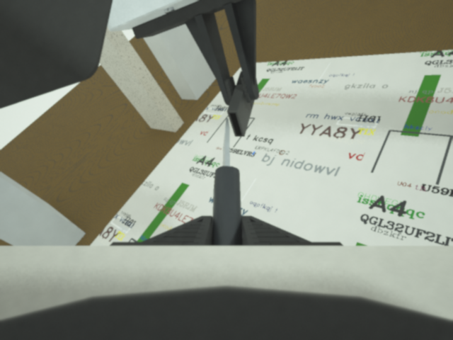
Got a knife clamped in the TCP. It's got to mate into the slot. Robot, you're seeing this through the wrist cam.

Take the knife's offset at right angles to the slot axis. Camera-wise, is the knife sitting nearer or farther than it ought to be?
farther

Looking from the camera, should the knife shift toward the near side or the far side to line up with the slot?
Near side

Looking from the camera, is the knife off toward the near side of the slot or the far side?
Far side

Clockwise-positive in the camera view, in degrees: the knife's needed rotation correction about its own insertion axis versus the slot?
-19°

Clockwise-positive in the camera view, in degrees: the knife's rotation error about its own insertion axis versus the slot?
19°

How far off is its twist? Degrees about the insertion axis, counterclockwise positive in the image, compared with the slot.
-19

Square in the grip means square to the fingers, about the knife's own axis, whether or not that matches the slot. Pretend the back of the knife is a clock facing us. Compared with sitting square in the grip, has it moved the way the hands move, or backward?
It has moved the way the hands move, 5°.

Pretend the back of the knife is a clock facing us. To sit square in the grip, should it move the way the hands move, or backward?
It should move backward, 5°.

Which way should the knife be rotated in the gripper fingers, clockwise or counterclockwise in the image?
Counterclockwise

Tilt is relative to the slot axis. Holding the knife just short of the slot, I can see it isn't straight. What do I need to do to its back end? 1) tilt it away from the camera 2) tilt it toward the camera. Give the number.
1

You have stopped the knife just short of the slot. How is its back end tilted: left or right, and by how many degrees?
Right, 13°

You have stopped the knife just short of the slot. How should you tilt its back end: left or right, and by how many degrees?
Left, 13°

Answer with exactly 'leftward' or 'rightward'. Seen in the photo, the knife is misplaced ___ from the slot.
leftward

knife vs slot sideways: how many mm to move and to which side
4.7 mm, right

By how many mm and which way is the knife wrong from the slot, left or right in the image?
4.7 mm left
